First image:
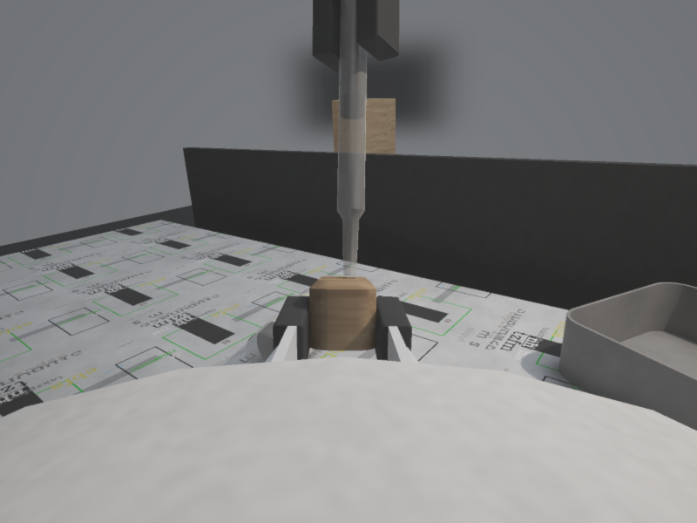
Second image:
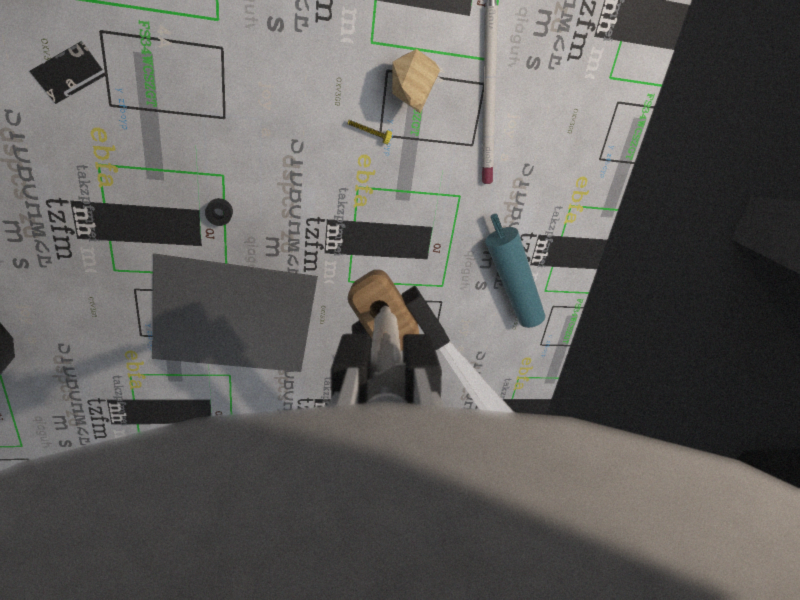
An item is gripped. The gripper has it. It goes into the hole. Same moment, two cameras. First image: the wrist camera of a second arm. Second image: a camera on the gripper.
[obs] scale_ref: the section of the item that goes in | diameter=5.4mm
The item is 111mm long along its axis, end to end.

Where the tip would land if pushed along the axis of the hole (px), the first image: [349, 278]
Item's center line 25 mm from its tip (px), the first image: [350, 200]
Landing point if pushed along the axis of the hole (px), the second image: [385, 310]

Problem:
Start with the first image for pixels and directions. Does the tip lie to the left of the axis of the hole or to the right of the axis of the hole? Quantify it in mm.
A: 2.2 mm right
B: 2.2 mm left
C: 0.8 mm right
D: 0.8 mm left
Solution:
A

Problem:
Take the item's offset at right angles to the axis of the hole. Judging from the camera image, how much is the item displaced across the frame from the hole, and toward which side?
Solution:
2.2 mm toward the right

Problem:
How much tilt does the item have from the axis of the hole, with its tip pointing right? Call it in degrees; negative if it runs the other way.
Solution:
0
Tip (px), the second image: [385, 310]
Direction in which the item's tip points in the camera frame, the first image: [-0.02, 1.00, 0.00]
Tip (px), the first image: [349, 275]
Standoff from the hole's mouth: 1.0 mm

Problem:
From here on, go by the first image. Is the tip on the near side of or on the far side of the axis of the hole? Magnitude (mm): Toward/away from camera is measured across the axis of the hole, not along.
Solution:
1.5 mm to the near side

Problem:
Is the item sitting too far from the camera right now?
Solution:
No
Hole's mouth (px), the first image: [343, 277]
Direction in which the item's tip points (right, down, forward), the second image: [-0.03, -0.19, 0.98]
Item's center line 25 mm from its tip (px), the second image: [385, 324]
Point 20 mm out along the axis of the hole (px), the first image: [343, 218]

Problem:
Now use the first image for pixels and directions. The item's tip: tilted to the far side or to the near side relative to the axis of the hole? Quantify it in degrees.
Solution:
0°
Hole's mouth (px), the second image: [379, 310]

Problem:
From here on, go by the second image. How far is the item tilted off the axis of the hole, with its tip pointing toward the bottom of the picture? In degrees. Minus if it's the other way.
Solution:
0

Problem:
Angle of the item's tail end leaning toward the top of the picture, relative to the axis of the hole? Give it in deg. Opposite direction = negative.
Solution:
0
